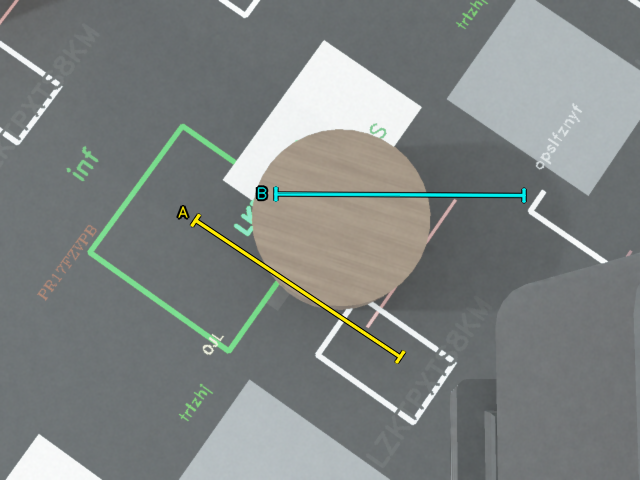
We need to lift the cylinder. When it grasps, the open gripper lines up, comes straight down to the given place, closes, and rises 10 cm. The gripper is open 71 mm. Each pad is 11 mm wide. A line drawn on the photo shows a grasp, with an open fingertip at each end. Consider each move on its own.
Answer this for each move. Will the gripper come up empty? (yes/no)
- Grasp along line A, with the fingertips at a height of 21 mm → yes
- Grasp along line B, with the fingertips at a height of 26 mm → yes
